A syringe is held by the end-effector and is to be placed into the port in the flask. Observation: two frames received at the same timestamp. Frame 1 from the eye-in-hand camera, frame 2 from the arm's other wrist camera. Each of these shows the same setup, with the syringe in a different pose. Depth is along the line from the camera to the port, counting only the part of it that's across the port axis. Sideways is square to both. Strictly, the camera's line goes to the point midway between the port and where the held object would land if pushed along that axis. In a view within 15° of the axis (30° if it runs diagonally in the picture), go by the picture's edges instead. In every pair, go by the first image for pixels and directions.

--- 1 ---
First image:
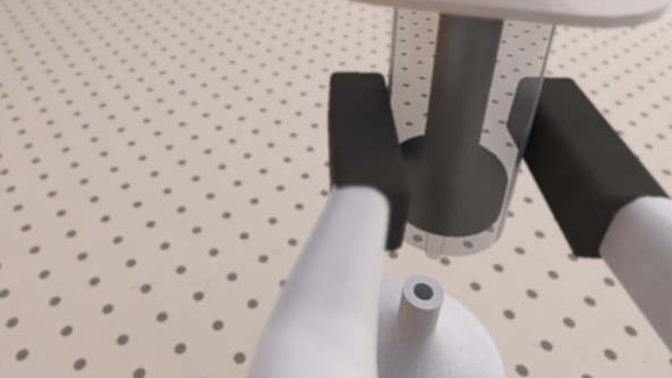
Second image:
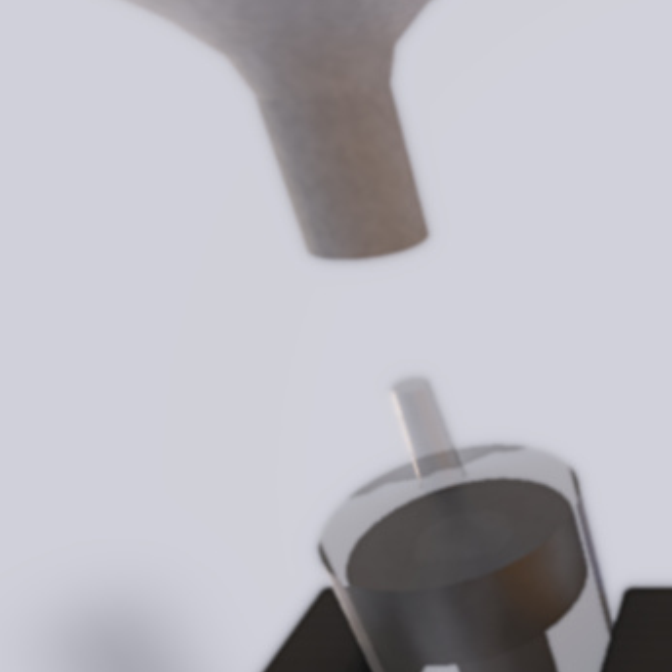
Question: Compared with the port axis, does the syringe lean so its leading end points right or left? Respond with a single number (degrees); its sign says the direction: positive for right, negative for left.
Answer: 3
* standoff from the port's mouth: 11.7 mm

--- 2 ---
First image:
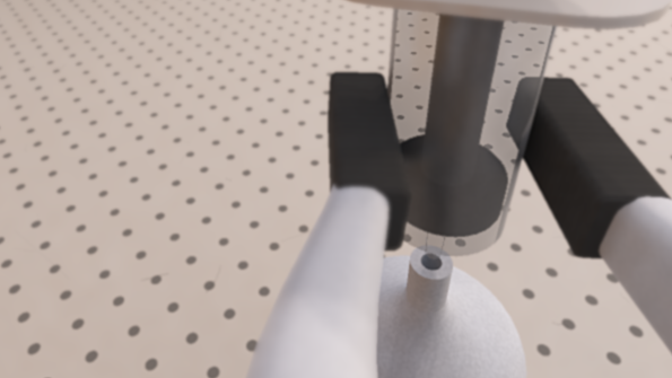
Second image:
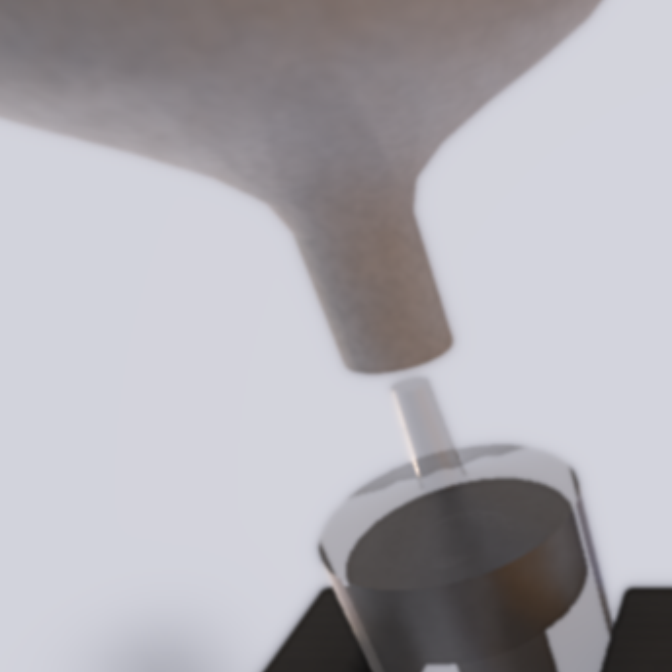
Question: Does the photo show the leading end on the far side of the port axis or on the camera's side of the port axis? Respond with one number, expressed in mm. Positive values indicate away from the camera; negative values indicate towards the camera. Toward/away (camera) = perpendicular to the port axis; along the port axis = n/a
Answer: -0.2
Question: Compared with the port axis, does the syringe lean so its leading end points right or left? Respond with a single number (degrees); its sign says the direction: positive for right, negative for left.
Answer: 0
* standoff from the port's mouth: 2.8 mm

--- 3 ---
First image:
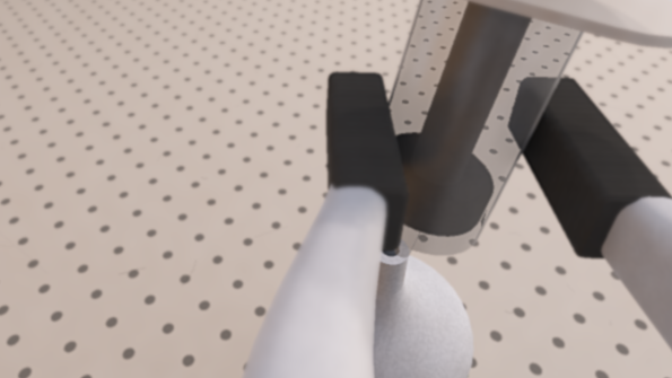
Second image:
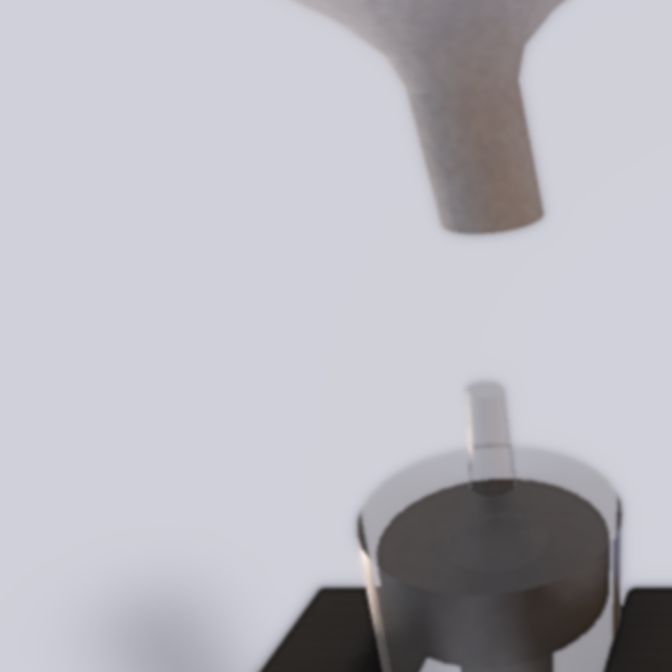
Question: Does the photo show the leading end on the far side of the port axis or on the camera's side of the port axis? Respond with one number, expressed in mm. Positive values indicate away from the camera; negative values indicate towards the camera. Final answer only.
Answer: -9.3
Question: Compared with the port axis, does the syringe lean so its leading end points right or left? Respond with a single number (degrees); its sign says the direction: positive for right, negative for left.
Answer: -9
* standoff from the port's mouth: 10.7 mm

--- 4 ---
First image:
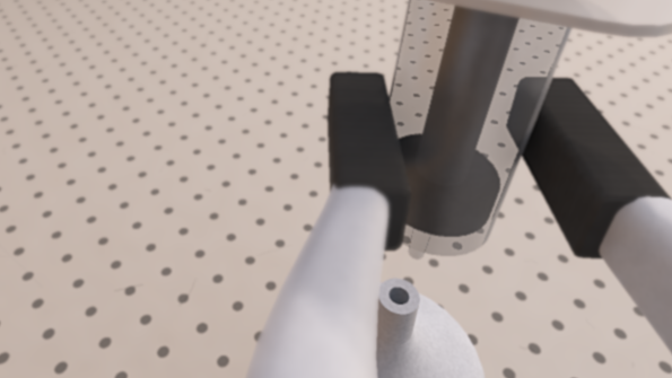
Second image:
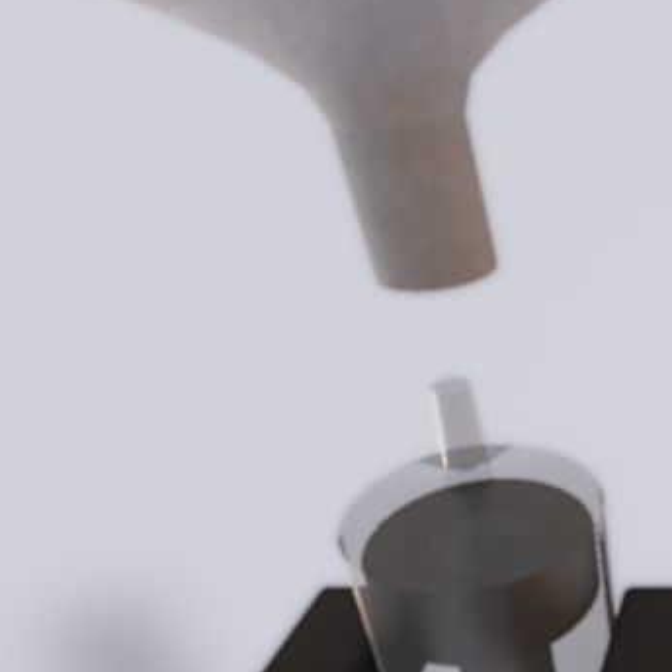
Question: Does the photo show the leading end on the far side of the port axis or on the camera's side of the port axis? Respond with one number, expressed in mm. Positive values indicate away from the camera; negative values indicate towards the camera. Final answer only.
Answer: 2.7
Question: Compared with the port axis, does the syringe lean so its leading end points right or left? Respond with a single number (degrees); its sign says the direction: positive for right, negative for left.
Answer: -3
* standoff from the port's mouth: 10.4 mm
